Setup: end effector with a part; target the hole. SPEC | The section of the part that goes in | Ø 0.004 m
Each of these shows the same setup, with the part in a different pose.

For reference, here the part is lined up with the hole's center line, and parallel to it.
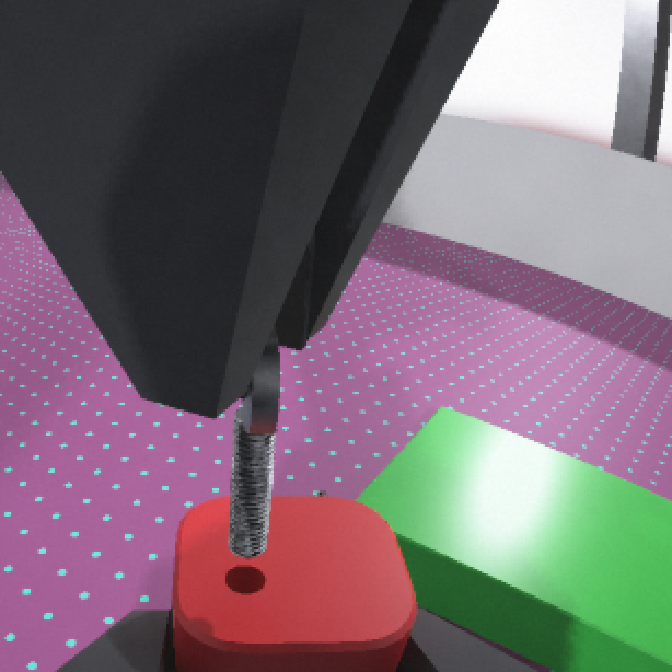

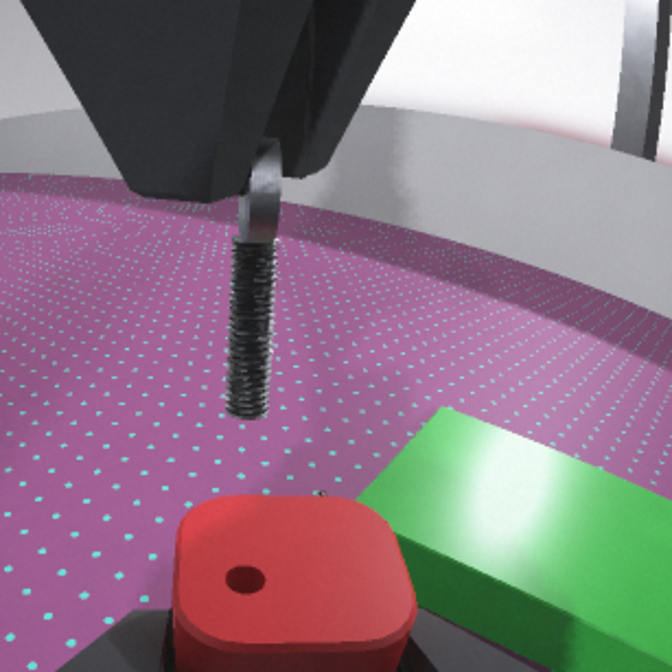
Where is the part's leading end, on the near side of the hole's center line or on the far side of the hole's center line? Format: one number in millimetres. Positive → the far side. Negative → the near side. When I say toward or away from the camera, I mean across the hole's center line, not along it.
+1
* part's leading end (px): (246, 411)
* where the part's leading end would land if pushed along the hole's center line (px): (238, 573)

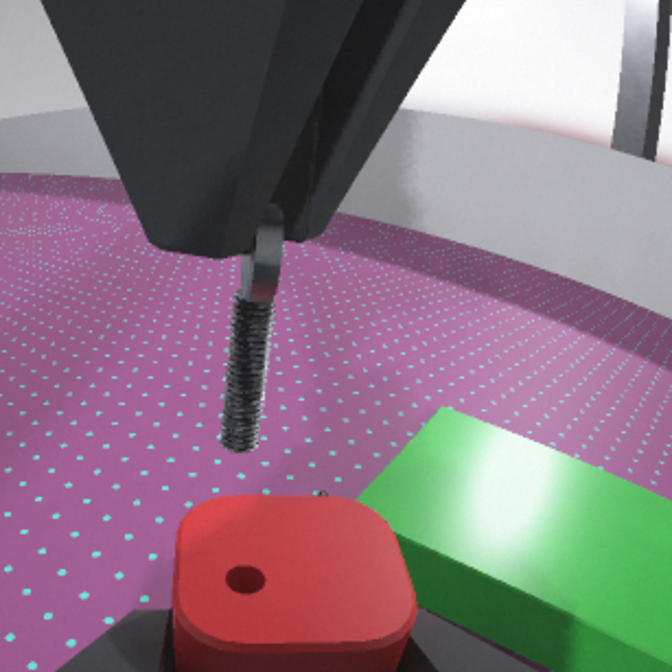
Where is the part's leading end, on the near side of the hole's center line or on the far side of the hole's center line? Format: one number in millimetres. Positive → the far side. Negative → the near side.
+5
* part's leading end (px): (238, 444)
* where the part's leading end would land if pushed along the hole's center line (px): (233, 548)

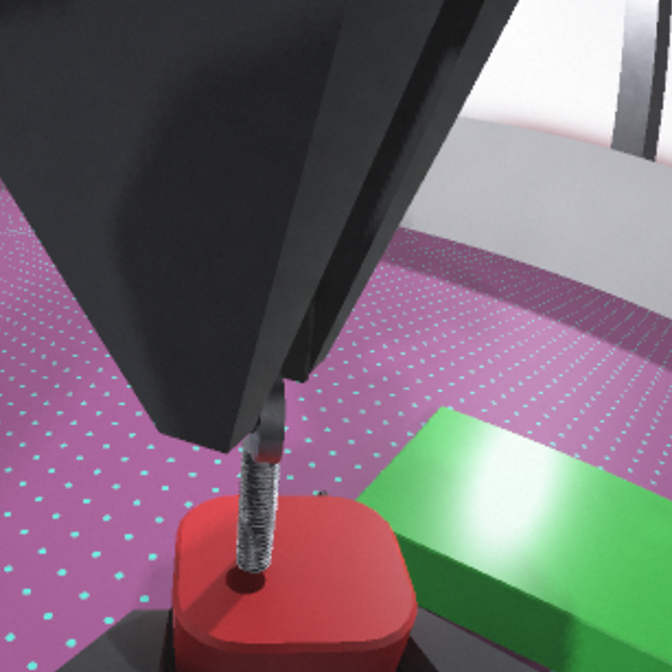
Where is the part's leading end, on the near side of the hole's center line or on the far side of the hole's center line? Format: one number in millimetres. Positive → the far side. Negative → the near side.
+3
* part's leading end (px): (253, 561)
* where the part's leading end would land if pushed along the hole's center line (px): (253, 562)

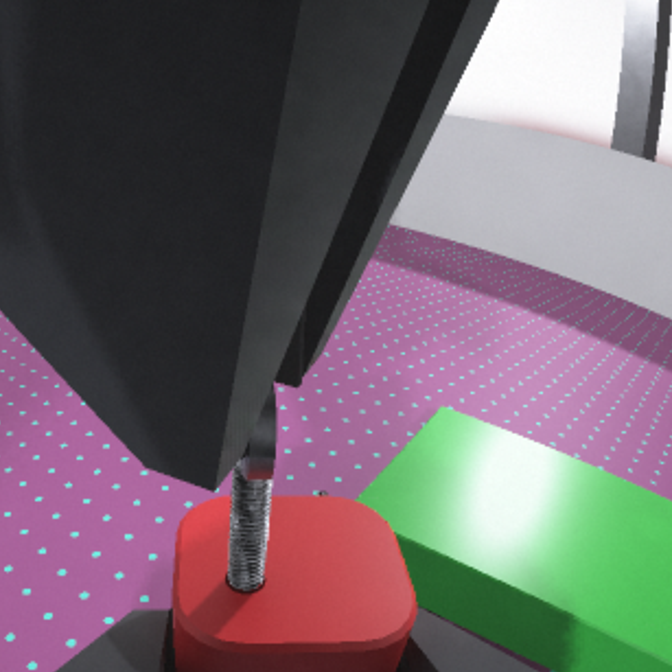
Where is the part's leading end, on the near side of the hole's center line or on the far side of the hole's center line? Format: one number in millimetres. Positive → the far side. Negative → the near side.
0
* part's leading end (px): (245, 578)
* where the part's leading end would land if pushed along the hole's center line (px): (245, 579)

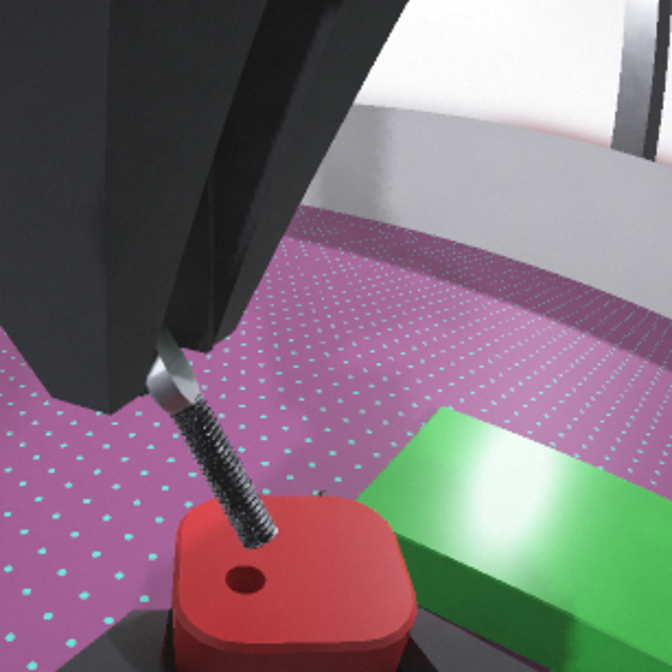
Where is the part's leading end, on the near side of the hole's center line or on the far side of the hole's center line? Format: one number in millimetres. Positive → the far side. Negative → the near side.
-1
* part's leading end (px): (261, 539)
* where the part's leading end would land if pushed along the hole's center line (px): (257, 585)

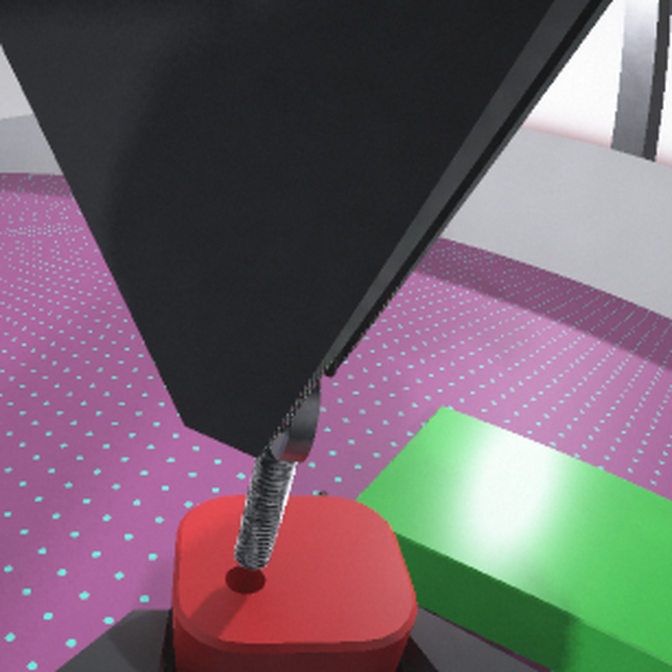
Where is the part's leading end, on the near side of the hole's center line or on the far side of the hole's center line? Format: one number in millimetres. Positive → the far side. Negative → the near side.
+1
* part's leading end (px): (251, 558)
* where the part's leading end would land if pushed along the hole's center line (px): (250, 573)
